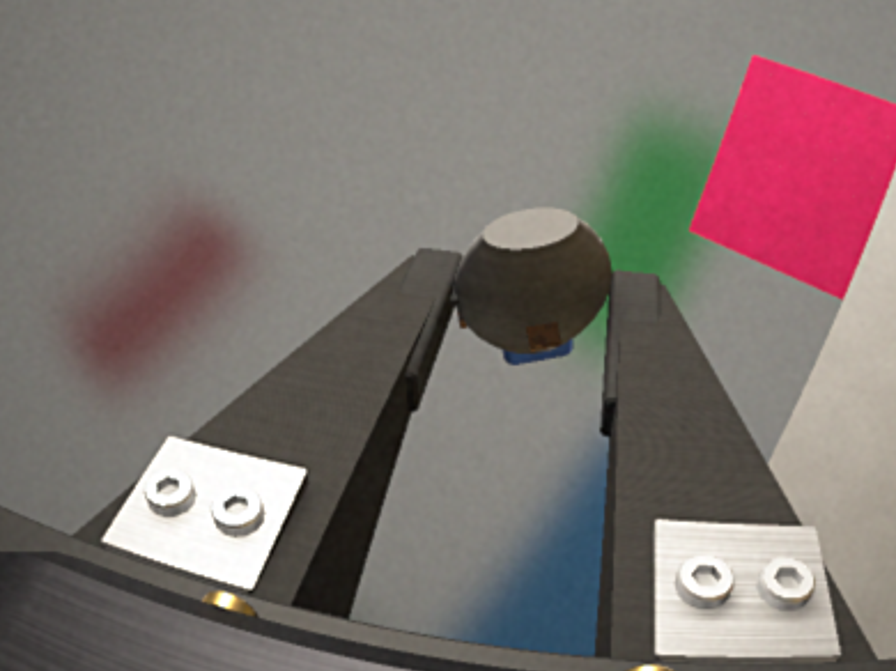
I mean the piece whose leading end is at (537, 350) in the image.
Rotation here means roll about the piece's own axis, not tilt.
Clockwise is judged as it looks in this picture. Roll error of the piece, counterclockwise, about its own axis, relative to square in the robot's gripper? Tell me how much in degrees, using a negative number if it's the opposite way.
18.3

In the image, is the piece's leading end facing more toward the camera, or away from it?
away
